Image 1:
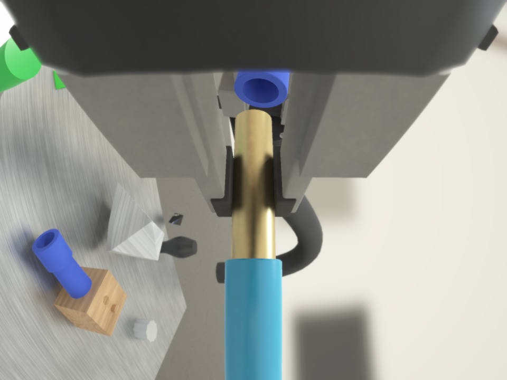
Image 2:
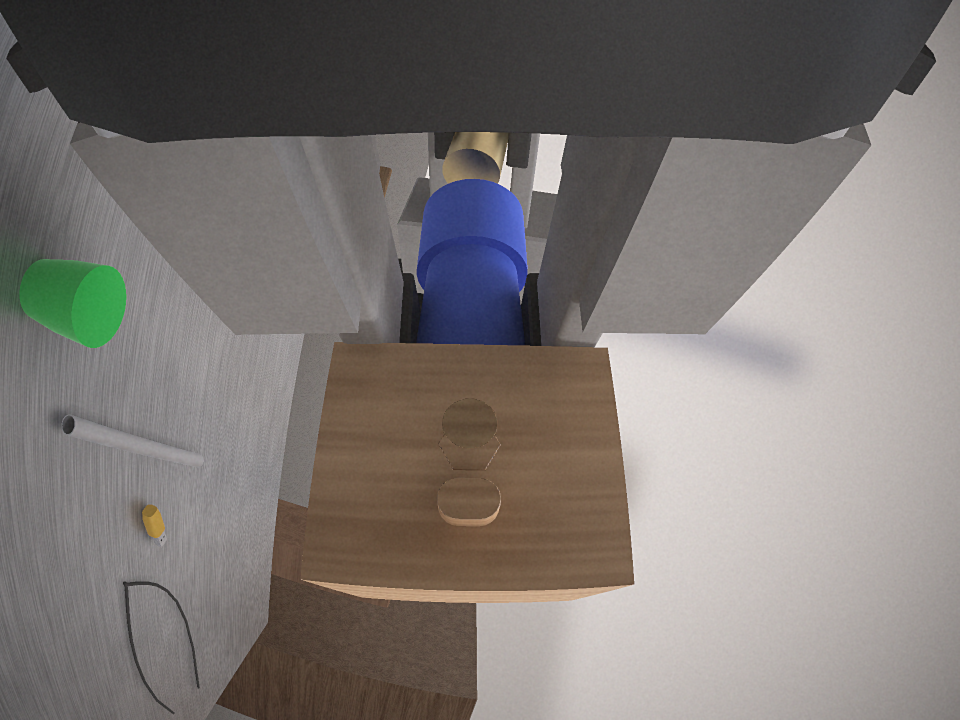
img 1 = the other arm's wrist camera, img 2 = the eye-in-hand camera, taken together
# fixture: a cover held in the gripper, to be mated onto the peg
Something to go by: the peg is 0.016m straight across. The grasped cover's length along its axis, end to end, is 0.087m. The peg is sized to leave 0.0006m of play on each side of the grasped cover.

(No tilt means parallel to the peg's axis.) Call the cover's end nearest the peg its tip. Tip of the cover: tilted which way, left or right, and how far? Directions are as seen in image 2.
8.6° to the left
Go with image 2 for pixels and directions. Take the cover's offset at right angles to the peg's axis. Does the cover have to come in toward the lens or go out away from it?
in
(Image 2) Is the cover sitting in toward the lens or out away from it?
out
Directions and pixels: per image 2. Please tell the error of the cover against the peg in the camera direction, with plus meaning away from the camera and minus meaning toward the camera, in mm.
+1.7 mm
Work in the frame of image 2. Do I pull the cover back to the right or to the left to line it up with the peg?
left
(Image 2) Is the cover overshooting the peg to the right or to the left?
right
